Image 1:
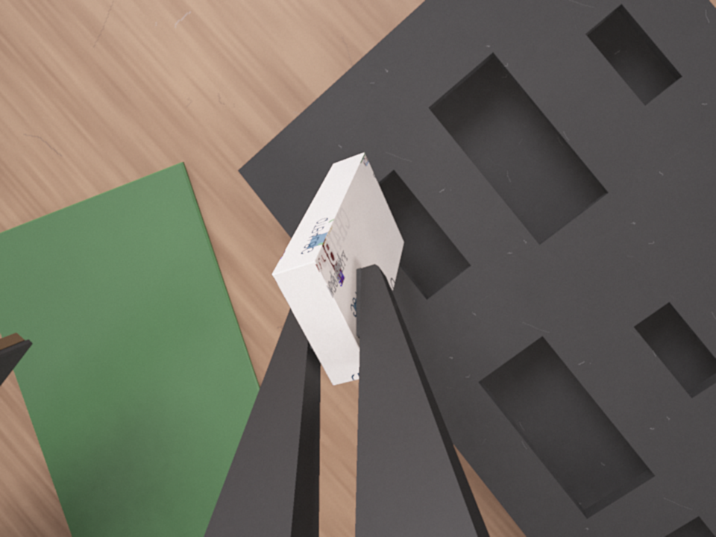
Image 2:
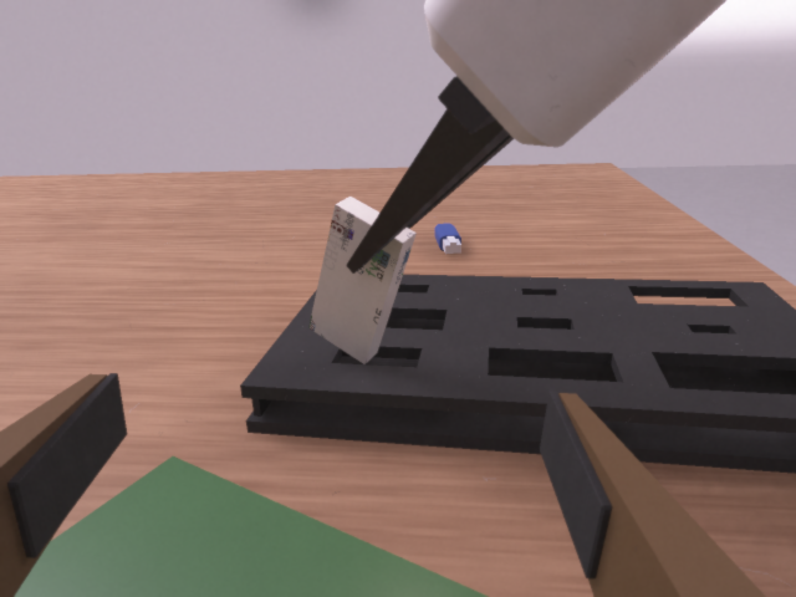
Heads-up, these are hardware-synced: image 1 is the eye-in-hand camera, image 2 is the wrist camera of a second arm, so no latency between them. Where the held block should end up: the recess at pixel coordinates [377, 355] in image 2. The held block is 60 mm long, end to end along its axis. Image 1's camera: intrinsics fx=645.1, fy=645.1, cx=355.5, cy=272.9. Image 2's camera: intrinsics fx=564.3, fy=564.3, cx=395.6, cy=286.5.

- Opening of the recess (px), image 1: [410, 235]
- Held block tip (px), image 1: [369, 203]
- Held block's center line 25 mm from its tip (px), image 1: [354, 245]
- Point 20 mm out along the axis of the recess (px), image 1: [400, 238]
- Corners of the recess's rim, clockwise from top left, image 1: [351, 205], [393, 169], [471, 265], [426, 299]
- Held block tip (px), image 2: [342, 340]
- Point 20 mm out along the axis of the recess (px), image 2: [375, 311]
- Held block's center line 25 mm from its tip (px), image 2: [355, 294]
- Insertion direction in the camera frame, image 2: [0.04, 0.93, 0.37]
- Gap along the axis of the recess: 8 mm
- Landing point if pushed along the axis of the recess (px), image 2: [344, 356]
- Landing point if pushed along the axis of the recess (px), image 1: [374, 203]

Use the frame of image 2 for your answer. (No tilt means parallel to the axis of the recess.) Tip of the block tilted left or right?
Left

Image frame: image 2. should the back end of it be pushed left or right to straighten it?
left

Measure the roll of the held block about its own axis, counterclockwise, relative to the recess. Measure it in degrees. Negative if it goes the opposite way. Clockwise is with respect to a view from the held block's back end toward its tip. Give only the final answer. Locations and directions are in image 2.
-20.1

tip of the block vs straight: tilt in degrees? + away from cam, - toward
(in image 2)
+19.0°

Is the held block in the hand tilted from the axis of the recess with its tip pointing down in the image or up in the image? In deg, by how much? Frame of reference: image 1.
23.8° up

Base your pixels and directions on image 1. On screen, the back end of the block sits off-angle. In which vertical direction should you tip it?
Up
